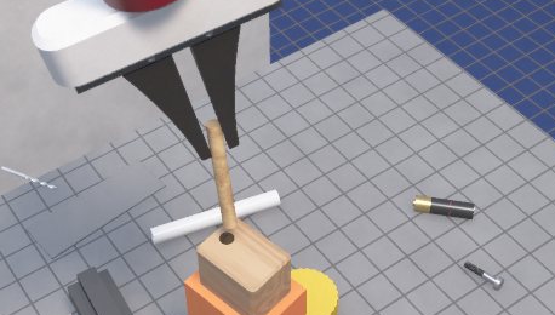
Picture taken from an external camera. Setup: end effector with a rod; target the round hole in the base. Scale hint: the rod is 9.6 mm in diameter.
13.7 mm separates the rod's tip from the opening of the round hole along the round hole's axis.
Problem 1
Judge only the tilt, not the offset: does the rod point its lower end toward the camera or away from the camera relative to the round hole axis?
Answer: Toward
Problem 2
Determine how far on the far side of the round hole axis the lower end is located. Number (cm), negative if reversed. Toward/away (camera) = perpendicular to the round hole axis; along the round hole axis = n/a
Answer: +0.06
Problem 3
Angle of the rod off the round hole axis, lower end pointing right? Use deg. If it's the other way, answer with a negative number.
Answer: +5
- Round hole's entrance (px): (226, 238)
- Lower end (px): (230, 223)
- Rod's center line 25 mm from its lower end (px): (224, 193)
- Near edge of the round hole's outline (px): (227, 244)
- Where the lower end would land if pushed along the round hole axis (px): (231, 237)
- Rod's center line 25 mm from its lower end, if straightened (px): (228, 198)
